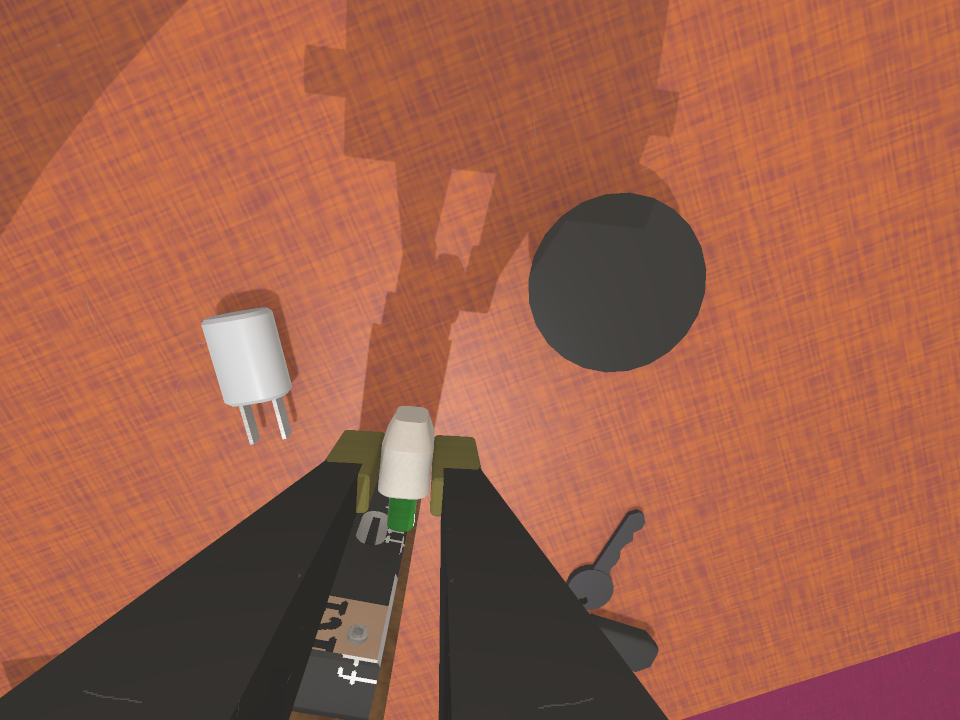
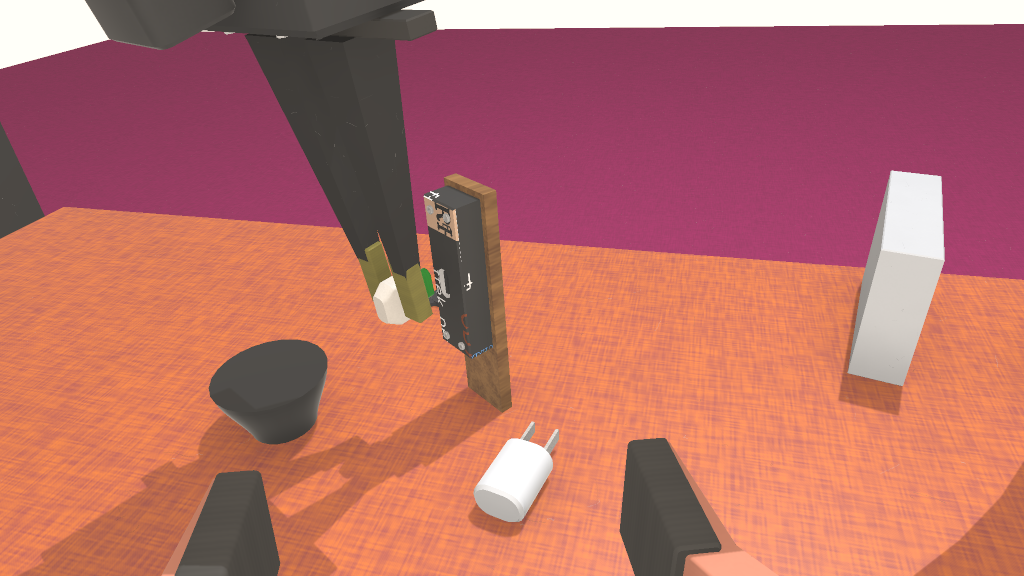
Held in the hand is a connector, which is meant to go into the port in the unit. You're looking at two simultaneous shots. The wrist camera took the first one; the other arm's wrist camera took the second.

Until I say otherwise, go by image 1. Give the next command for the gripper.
Tilt the connector's tail end 6 degrees right and 3 degrees to the near side, pivoting on its leading end. Roll it 2 degrees clockwise, as seen from its tail end. Shift the connector 6.5 mm left and 0.7 mm to the far side. Then slide it straight in.

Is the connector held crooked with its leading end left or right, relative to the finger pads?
Left
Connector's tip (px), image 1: (401, 517)
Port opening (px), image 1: (373, 527)
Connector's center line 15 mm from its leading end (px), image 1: (407, 463)
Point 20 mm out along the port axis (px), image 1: (387, 458)
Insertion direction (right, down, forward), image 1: [-0.23, 0.95, 0.24]
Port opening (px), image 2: (444, 283)
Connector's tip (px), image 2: (428, 281)
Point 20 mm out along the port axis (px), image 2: (408, 300)
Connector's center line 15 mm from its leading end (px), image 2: (403, 296)
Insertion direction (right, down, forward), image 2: [0.76, -0.38, 0.53]
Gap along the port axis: 4.6 mm
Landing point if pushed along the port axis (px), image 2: (436, 277)
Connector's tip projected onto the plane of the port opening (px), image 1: (398, 532)
